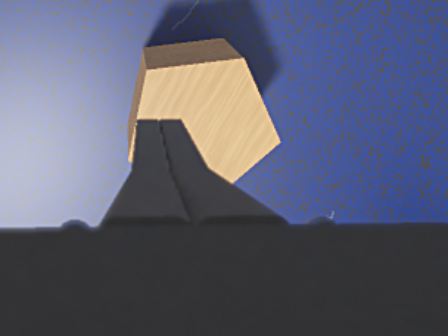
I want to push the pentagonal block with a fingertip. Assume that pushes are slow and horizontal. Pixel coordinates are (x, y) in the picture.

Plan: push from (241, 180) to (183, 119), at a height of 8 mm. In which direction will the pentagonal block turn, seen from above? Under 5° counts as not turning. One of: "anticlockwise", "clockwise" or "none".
clockwise
